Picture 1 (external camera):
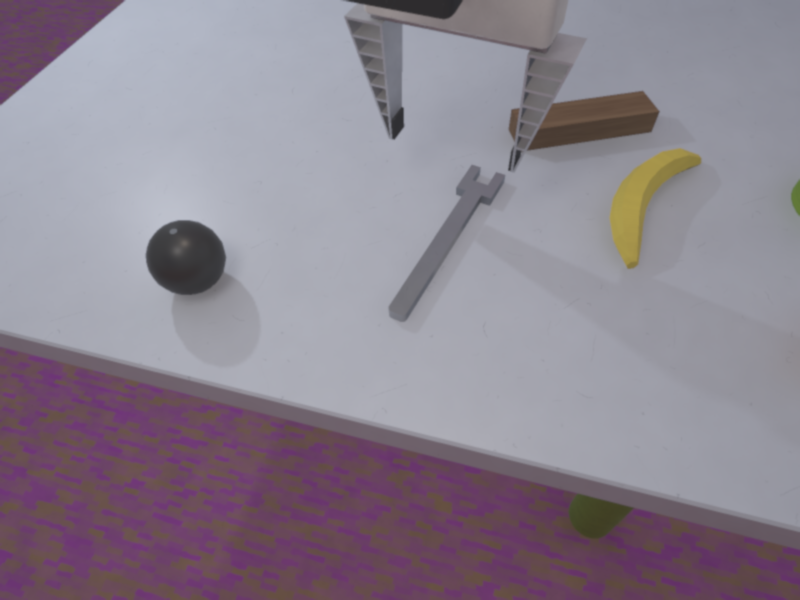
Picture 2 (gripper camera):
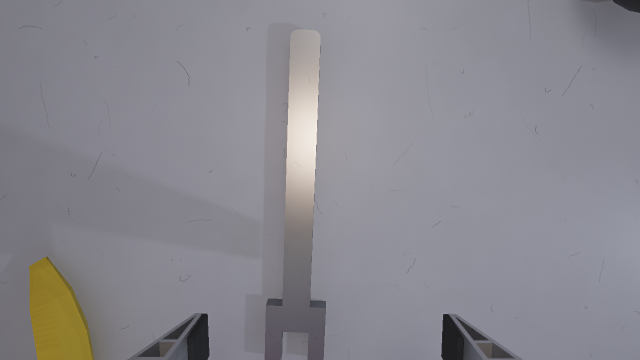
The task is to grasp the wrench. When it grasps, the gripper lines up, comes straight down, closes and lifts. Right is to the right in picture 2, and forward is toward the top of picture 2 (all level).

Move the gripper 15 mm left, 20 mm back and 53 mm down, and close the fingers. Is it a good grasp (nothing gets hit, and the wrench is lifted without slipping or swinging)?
Yes

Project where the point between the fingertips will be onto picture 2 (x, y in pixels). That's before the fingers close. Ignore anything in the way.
(297, 316)
